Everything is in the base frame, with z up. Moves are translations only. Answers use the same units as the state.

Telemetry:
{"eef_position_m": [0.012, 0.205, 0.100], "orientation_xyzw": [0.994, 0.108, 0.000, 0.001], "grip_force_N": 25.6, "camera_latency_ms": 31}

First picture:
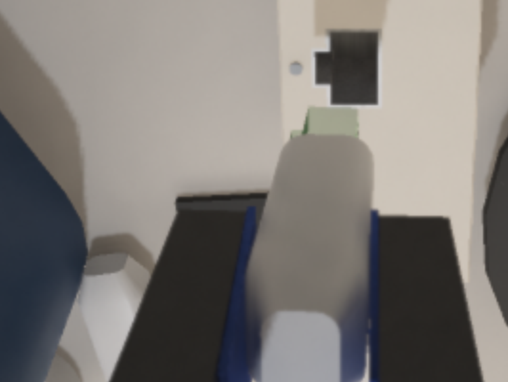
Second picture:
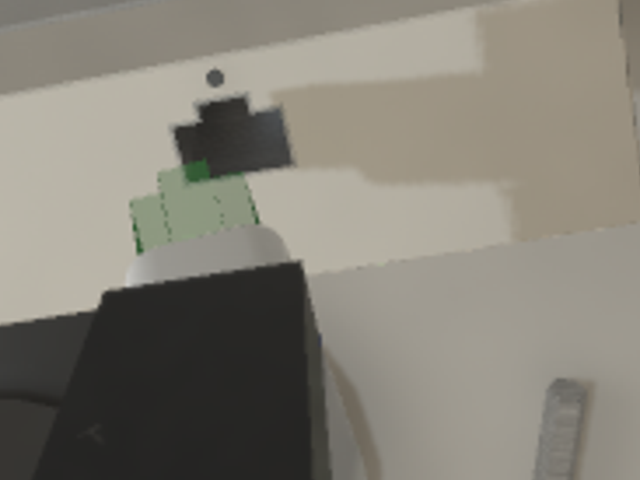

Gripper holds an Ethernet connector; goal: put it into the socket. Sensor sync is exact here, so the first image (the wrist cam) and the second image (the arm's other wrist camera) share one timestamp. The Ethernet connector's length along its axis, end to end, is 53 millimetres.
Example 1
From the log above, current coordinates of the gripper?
[0.012, 0.205, 0.100]
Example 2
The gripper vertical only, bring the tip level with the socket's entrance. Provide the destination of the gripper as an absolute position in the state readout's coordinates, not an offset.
[0.012, 0.205, 0.082]
